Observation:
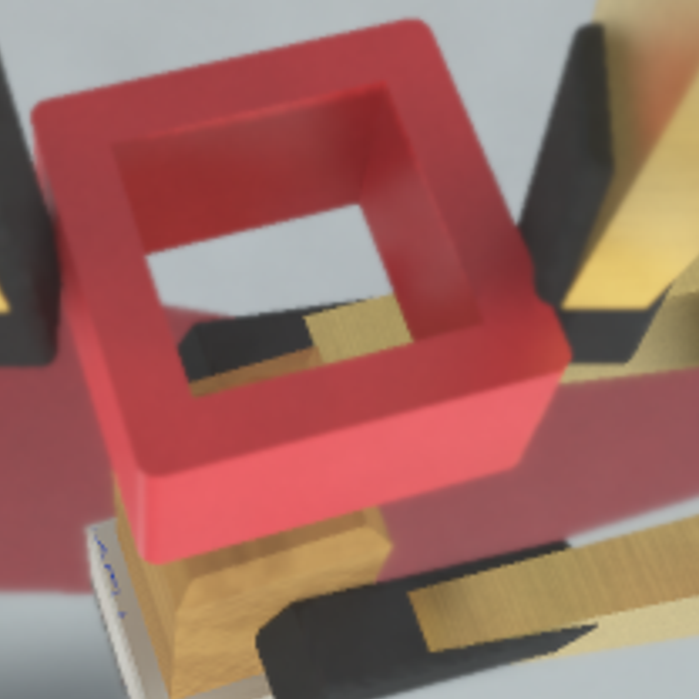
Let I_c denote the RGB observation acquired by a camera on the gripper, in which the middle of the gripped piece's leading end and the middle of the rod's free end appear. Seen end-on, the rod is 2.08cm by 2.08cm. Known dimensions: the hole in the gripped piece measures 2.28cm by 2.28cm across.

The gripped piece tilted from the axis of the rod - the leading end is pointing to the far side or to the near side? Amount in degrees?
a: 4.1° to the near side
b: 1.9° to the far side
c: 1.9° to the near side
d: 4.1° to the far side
a
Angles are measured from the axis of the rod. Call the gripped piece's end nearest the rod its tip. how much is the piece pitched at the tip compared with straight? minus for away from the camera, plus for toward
+4.1°
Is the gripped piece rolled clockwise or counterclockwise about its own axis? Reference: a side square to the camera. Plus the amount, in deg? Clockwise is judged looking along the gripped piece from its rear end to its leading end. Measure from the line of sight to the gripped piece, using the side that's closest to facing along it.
counterclockwise, 25.3°
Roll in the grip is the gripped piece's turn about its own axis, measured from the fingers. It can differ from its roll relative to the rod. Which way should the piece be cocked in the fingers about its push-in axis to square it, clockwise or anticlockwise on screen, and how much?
clockwise, 17.6°
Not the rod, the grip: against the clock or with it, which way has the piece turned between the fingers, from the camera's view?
against
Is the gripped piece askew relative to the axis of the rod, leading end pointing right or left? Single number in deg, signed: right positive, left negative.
1.0
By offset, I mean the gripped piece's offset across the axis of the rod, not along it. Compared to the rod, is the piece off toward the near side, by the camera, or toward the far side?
Toward the far side, 7.2 mm.
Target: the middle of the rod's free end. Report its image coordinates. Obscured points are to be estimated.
(250, 468)
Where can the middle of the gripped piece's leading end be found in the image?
(276, 343)
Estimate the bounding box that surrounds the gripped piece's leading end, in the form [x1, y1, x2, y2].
[39, 143, 526, 570]
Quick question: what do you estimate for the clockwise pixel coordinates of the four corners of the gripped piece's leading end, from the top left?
(39, 226), (394, 143), (526, 465), (143, 570)
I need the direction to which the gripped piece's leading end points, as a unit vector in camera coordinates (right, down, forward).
[-0.05, 0.41, 0.91]
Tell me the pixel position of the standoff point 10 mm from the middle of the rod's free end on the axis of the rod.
(257, 430)
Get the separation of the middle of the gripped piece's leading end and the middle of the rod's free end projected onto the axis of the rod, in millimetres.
12.7 mm
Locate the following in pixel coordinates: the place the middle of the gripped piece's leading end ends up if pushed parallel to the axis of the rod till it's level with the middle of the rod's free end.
(266, 396)
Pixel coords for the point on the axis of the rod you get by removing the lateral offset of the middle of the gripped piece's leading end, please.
(259, 419)
